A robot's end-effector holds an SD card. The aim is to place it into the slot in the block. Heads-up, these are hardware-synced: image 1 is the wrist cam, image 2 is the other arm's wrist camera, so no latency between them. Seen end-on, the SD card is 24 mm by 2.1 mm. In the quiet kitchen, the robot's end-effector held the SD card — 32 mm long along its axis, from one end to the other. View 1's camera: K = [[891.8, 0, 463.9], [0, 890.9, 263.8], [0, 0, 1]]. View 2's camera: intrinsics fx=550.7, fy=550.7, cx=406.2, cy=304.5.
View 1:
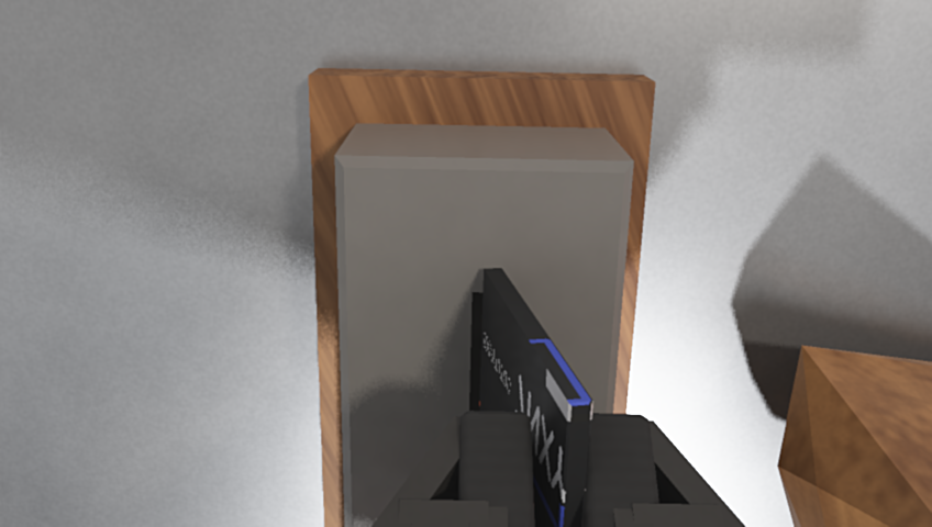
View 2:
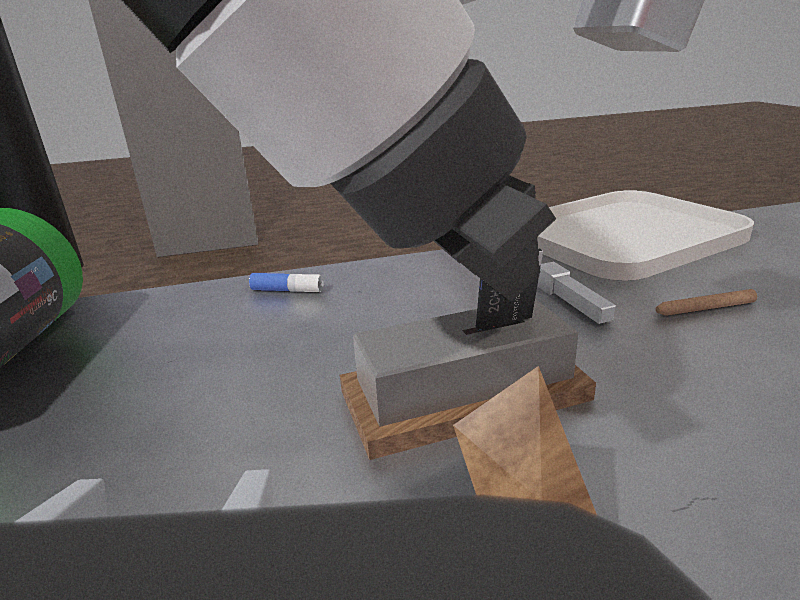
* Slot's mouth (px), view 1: (486,393)
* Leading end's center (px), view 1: (488,362)
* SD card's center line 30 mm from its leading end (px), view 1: (565,513)
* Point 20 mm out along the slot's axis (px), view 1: (491,484)
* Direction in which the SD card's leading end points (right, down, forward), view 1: [-0.20, -0.34, 0.92]
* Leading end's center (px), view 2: (503,322)
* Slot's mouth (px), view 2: (493,326)
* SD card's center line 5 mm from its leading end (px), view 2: (505,313)
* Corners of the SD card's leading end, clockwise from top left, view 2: (475,327), (529,315), (531,318), (477,330)
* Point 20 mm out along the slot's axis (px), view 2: (495,280)
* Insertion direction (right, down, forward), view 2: [0.05, 0.89, 0.44]
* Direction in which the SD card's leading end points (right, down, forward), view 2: [0.01, 0.79, 0.61]
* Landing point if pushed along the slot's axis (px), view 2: (503,324)
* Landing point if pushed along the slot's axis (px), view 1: (488,360)
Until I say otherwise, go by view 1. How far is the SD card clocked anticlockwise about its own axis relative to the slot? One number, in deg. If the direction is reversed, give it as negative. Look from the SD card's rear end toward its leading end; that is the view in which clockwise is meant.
0.0
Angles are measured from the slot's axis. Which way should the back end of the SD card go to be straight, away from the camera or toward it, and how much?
Toward the camera, 2.4 degrees.
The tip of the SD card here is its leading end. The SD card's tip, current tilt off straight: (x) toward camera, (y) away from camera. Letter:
x
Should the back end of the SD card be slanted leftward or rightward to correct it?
It should be slanted leftward.
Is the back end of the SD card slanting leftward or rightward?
It slants rightward.
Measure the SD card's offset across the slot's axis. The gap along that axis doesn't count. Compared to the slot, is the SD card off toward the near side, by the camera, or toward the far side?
Toward the near side, 4 mm.
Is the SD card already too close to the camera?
Yes
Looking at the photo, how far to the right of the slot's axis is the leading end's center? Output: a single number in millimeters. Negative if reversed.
1
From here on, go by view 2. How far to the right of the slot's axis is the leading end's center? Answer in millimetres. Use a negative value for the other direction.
4
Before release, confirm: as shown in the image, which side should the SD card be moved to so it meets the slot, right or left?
Left
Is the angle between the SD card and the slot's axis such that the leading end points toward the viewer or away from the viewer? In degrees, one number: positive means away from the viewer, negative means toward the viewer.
10.7
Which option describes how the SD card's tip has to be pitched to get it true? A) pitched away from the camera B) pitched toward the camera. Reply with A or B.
B
